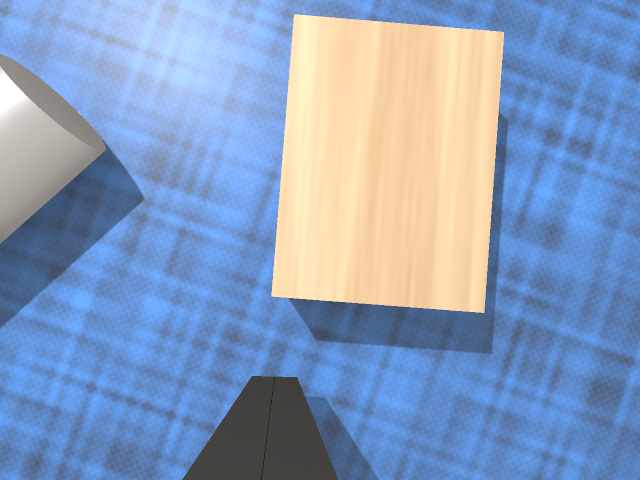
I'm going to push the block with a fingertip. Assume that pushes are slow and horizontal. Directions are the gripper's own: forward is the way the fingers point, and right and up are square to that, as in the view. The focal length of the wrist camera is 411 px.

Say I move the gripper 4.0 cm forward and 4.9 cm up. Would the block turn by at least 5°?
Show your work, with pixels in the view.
The push goes from [276, 389] to [284, 167].
In the view, it goes mostly up.
The center of mass is at [380, 172].
The push's line passes left of the center of mass.
Pushing up, left of the center of mass, turns it clockwise.
Answer: Yes.
